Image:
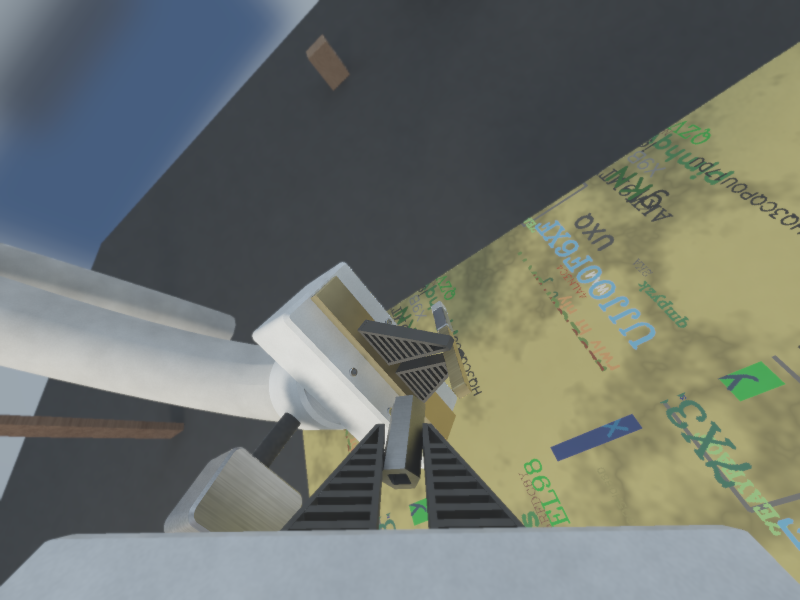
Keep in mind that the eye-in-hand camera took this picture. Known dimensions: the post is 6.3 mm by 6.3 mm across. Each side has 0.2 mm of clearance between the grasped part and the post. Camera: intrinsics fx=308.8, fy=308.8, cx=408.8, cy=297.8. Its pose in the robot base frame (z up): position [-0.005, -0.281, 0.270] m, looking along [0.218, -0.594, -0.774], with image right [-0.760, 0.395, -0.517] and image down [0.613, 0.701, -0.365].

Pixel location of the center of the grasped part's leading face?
(408, 405)
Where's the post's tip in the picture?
(462, 391)
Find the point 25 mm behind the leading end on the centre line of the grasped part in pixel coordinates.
(401, 464)
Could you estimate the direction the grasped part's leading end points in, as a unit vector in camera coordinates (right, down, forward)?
[0.10, -0.54, 0.83]
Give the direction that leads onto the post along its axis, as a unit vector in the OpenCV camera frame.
[-0.02, -0.35, 0.94]
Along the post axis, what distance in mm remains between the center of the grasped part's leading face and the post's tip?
1.8 mm
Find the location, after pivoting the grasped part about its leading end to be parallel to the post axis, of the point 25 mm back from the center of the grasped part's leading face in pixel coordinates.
(409, 454)
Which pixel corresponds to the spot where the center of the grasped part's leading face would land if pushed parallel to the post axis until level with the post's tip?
(408, 402)
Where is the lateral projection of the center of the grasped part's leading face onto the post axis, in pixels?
(462, 393)
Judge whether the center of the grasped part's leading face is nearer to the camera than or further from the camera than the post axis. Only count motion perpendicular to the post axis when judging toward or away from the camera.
further
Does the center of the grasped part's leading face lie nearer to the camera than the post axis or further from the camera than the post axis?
further
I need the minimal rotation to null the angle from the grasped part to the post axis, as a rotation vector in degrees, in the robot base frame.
[5, -8, 11]
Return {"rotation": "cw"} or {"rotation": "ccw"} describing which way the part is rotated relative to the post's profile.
{"rotation": "cw"}
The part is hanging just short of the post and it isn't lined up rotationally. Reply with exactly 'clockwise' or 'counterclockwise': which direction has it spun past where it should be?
clockwise
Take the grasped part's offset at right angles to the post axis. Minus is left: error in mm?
-22.7 mm
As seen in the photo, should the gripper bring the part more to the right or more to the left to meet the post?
It should bring it more to the right.
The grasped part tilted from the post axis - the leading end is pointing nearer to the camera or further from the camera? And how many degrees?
nearer, 11 deg
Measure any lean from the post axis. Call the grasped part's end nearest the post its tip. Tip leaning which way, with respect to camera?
Toward the camera.
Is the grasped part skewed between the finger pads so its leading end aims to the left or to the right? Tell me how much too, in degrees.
right, 7 deg
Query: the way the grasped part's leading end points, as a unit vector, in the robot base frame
[-0.23, -0.83, -0.50]
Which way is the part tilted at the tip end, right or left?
Right
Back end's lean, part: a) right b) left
b
